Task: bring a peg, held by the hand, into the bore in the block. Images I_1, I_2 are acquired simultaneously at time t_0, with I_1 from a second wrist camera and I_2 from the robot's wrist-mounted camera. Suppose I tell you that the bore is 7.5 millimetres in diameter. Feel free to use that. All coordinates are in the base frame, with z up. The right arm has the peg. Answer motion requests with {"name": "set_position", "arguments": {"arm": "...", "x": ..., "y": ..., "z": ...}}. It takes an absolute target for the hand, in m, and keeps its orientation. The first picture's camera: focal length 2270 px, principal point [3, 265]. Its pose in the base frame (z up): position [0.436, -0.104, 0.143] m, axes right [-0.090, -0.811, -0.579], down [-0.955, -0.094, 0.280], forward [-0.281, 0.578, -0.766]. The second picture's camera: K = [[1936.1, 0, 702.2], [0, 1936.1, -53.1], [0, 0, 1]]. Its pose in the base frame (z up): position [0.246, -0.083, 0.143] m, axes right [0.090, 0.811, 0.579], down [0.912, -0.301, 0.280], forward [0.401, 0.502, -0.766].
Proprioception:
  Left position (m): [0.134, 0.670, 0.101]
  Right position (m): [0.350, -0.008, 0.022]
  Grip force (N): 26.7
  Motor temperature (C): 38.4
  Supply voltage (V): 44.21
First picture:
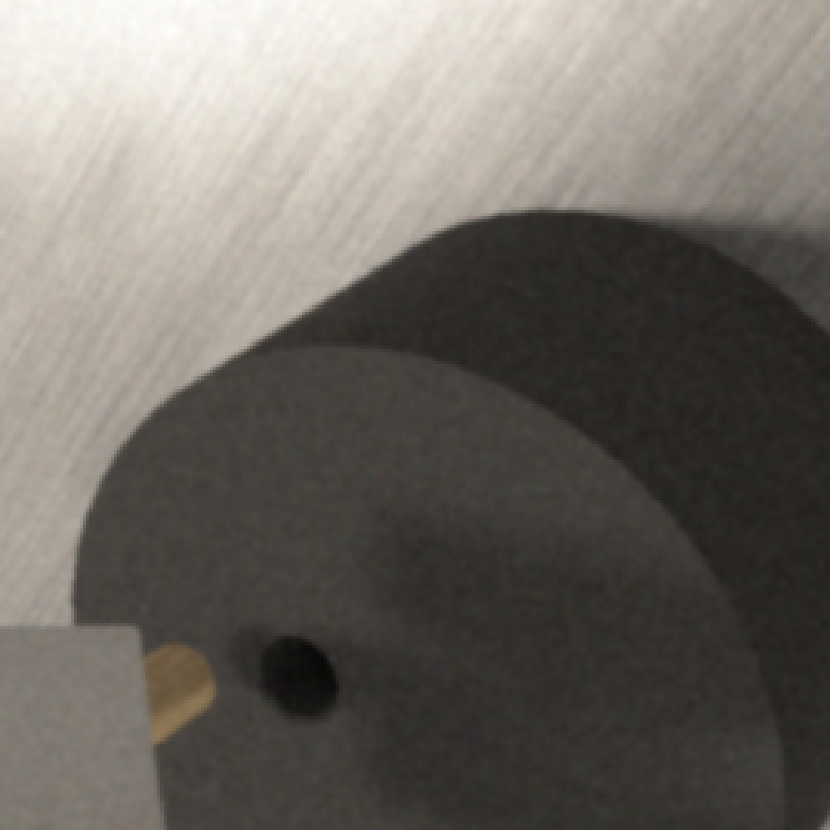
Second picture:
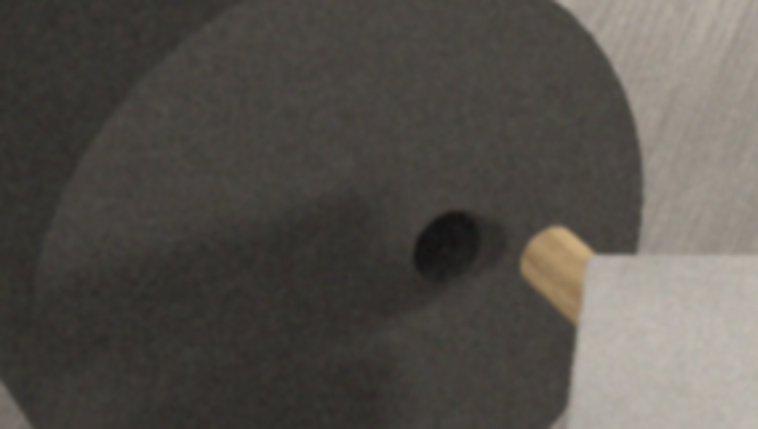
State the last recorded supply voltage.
44.21 V
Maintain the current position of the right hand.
{"name": "set_position", "arguments": {"arm": "right", "x": 0.350, "y": -0.008, "z": 0.022}}
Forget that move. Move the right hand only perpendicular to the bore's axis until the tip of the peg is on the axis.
{"name": "set_position", "arguments": {"arm": "right", "x": 0.349, "y": -0.015, "z": 0.022}}
